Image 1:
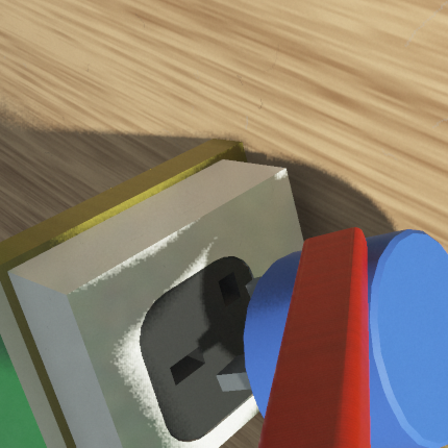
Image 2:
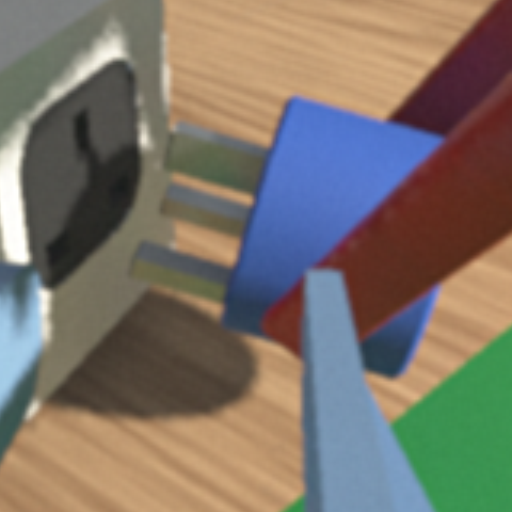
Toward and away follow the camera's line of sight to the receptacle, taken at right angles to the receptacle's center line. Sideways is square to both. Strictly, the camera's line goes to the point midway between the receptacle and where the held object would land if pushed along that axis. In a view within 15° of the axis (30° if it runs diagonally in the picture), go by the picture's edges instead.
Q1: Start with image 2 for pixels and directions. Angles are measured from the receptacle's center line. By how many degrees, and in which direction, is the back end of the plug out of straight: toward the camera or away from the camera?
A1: 18.9°, away from the camera
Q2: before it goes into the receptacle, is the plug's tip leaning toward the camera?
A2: yes
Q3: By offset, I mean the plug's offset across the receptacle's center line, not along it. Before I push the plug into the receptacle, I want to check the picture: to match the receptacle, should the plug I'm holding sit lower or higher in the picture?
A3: lower
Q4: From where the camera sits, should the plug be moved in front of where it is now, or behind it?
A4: in front
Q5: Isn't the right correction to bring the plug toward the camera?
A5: Yes
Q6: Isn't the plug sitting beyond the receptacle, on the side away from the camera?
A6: Yes
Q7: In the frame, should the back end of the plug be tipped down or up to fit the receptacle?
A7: up
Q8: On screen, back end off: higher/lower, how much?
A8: Lower, 4.6°
